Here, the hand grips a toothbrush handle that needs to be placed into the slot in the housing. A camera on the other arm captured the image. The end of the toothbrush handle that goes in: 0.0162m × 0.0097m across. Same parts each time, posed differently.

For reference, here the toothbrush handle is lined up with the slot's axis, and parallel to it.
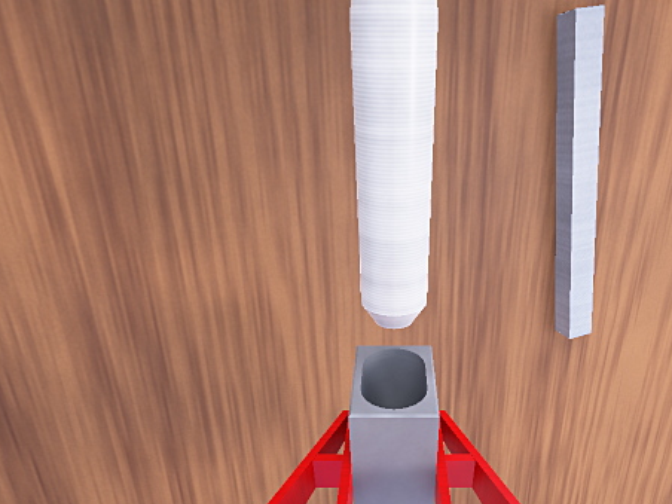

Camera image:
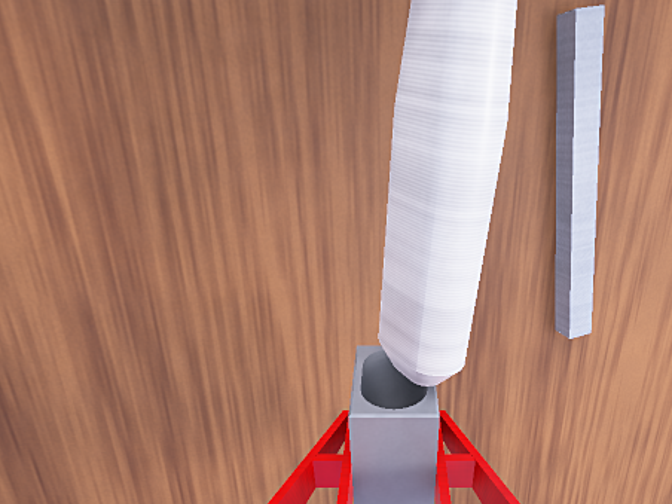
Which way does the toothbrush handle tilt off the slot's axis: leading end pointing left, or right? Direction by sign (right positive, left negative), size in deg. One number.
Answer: -4
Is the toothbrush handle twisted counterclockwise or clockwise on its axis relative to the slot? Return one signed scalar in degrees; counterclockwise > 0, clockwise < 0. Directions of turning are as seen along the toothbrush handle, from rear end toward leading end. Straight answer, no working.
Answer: 36
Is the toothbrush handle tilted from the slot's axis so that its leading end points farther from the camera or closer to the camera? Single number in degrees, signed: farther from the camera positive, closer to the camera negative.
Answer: -2
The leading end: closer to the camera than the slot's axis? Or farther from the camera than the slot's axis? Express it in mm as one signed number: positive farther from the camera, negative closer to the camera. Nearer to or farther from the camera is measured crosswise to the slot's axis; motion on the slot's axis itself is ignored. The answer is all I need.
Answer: -2.2
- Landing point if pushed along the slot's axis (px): (417, 384)
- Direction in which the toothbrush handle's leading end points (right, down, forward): [-0.08, 0.85, 0.53]

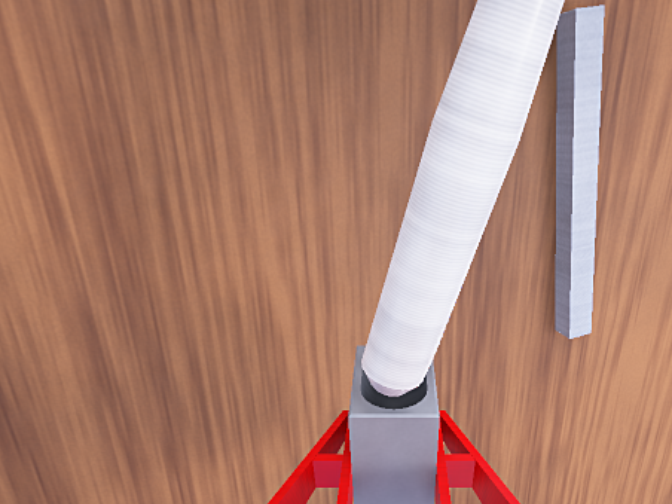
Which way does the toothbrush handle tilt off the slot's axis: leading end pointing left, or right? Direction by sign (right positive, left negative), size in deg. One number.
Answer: -15
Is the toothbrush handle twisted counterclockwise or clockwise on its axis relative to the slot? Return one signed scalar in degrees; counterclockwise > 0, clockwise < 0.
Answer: -18
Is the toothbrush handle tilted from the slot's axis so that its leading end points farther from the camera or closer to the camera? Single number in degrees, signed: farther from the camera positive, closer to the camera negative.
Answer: 2
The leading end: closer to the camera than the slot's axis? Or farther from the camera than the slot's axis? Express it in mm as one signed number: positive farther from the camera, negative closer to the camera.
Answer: -4.7
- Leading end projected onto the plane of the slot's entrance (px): (392, 393)
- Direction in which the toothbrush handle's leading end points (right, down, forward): [-0.27, 0.79, 0.56]

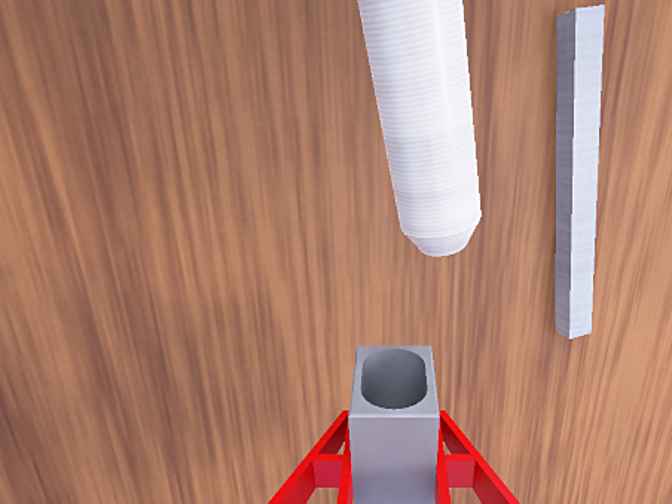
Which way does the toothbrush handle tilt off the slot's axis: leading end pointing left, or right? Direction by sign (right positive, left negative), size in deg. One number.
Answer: 10
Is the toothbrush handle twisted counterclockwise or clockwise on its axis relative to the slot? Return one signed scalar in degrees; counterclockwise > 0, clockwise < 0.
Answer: 0
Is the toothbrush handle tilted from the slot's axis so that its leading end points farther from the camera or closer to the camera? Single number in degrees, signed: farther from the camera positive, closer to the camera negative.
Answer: 4
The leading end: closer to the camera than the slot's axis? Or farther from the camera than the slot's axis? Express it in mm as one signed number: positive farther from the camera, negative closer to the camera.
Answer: -6.8
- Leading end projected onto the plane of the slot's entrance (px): (433, 402)
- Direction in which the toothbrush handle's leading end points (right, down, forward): [0.19, 0.78, 0.60]

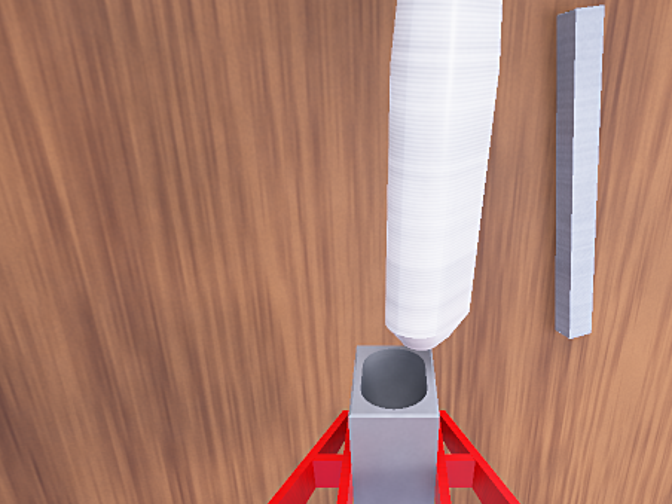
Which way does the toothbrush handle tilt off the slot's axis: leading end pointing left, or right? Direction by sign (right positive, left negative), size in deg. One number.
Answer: -2
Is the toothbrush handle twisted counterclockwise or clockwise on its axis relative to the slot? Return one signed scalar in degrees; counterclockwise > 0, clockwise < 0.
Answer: -38
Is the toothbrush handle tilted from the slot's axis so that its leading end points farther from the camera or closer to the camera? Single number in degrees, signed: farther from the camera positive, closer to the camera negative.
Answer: 0
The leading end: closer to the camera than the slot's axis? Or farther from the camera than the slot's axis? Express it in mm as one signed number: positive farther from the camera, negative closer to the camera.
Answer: 0.7
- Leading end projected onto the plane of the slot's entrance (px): (425, 374)
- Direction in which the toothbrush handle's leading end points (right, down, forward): [-0.03, 0.83, 0.55]

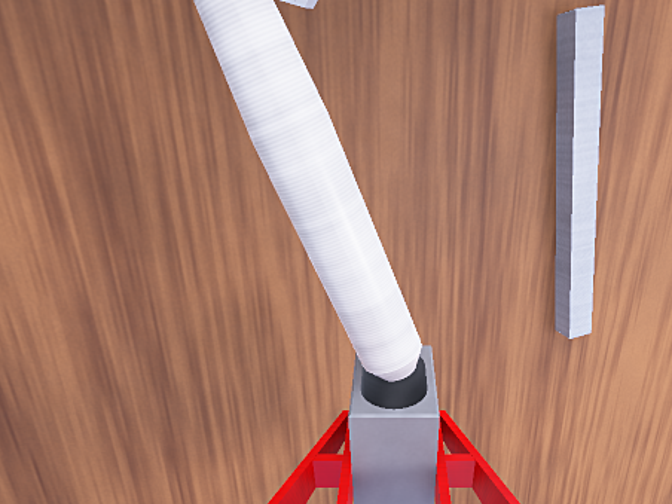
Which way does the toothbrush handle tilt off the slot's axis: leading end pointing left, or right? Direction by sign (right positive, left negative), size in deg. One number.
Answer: 21
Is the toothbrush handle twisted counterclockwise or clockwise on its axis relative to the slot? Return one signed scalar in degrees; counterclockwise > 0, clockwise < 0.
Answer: 12
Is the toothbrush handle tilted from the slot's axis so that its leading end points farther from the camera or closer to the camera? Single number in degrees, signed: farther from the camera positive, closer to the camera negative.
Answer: 0
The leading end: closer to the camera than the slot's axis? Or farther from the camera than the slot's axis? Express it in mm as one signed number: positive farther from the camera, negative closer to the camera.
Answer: -1.8
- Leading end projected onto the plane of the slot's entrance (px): (396, 382)
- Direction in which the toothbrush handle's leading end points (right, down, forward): [0.35, 0.78, 0.51]

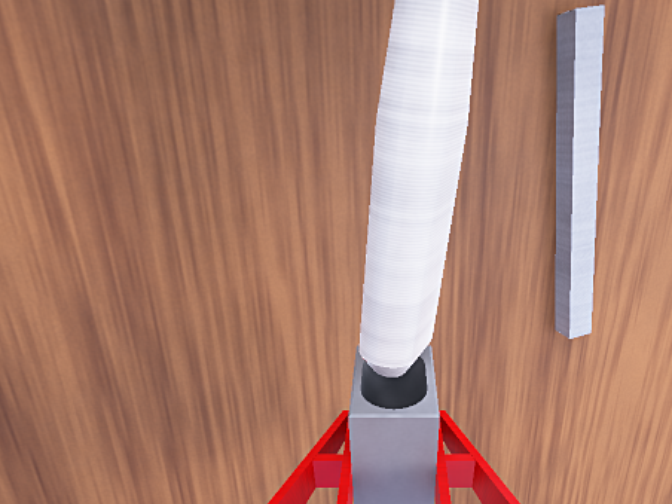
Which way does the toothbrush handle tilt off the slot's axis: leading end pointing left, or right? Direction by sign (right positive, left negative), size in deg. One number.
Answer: -6
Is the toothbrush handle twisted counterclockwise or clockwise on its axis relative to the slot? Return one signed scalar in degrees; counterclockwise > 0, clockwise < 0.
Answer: -24
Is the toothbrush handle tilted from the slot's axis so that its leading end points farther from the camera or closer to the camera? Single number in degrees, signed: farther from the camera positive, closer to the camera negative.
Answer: 0
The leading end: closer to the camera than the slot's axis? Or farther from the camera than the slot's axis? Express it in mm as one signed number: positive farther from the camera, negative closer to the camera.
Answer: 2.0
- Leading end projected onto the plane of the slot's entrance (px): (394, 369)
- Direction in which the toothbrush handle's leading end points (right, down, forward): [-0.10, 0.83, 0.54]

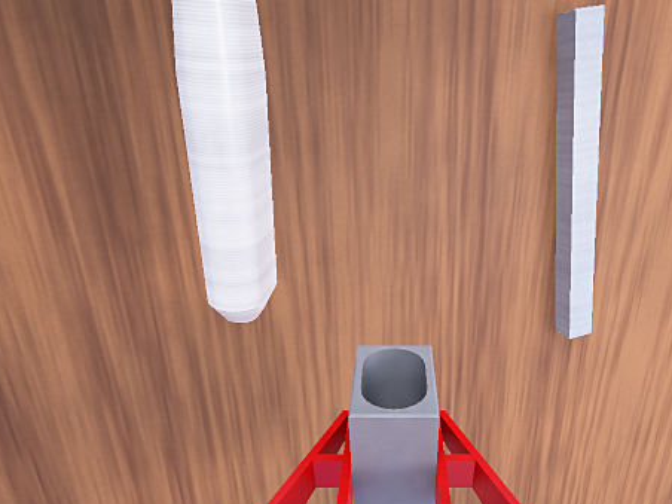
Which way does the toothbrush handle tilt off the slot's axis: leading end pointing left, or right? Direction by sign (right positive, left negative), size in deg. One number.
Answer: -4
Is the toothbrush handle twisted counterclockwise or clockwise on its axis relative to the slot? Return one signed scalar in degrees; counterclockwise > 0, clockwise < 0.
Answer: -6
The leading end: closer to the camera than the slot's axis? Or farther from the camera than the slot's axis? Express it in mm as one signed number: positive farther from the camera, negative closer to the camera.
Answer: 16.4
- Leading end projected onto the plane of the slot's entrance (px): (251, 340)
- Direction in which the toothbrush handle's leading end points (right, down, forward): [-0.08, 0.83, 0.55]
